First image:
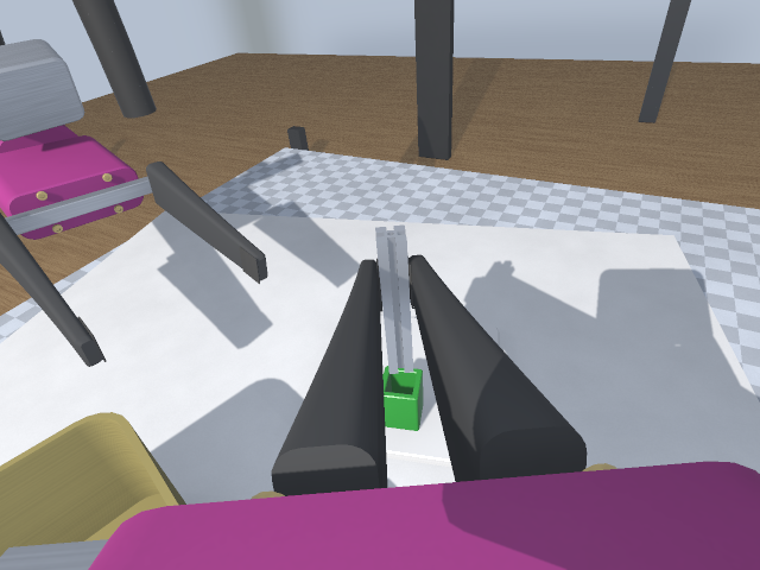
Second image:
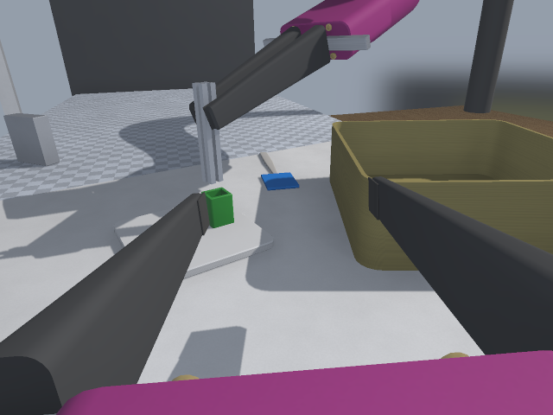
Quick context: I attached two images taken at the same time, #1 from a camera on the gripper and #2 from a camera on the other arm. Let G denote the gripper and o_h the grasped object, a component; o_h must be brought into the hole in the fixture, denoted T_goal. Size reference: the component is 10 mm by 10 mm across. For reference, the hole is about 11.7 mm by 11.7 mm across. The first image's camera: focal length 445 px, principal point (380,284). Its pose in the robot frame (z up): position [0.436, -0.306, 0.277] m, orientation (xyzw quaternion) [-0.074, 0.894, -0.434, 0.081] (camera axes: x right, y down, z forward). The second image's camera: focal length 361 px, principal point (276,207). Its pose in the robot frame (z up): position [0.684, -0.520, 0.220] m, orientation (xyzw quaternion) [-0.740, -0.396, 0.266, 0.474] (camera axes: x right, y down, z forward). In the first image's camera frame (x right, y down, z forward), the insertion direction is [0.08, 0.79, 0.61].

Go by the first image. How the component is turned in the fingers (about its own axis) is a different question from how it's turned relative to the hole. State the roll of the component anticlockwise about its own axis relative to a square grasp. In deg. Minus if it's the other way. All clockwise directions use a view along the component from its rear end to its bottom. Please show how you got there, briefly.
Across its bottom, its midline runs from (388,365) to (412,363)
Square in the fingers, that would run from (388,365) to (412,363)
So it's rolled about 0°
So: 0

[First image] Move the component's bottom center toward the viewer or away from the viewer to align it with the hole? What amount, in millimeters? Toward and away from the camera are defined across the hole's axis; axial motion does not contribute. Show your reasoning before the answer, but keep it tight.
The first image: bottom at (400,364), hole at (400,381)
The second image: bottom at (212,180), hole at (216,192)
Let g be the gap along the axis, d the offset away from the first image's camera, and s the offset to the right in the first image
s ≈ 0.5 mm
In the first image it looks 7.2 mm out along the axis: 0.64 g + 0.77 d = 7.2
In the second image it looks 8.4 mm out along the axis: 0.93 g - 0.21 d + 0.3 s = 8.4
Solving: g = 9.2 mm, d = 1.7 mm
So: 1.7 mm toward

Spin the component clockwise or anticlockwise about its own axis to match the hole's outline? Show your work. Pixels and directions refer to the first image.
Across its bottom, its midline runs from (388,365) to (412,363)
Matched to the hole, that would run from (388,362) to (412,365)
So it's rolled about 14° anticlockwise
So: clockwise

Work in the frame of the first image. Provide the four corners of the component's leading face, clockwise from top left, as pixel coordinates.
(388,356), (411,354), (413,372), (389,374)

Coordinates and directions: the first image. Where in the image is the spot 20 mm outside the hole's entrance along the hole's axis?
(398,349)

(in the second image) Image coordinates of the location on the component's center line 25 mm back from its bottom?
(209,145)

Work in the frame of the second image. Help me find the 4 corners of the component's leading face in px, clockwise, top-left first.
(202,181), (214,177), (223,180), (211,184)

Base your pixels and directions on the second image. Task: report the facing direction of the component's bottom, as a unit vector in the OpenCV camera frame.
[0.02, 0.91, 0.41]

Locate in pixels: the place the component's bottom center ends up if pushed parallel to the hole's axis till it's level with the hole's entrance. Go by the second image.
(214,193)

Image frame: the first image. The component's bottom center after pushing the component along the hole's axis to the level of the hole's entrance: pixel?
(401,378)

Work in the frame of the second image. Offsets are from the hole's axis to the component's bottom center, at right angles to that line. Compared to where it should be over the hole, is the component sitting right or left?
left

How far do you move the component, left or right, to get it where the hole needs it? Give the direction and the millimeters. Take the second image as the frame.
1.6 mm right
